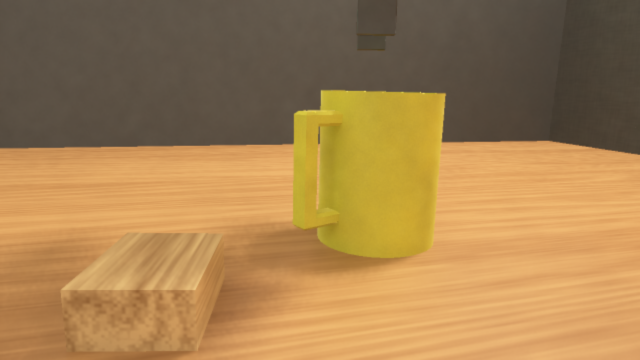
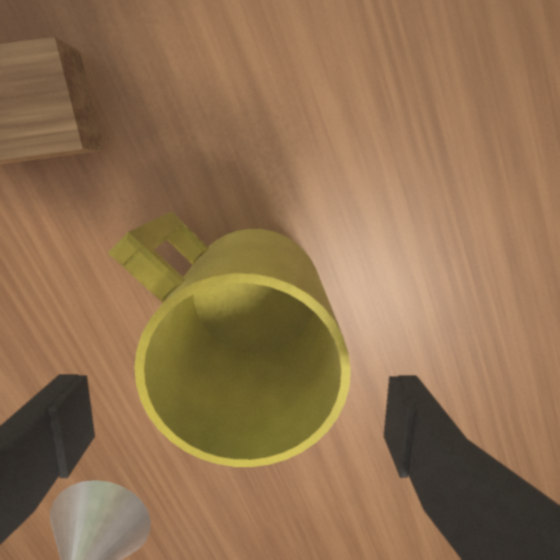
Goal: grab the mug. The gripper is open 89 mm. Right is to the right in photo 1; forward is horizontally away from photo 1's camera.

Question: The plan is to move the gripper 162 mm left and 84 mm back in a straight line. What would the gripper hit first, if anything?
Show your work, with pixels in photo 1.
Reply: Path of the gripper's tip: (372, 43) to (53, 17)
Height above the table: 133 mm to 133 mm
Nothing is in the way.
Answer: Nothing
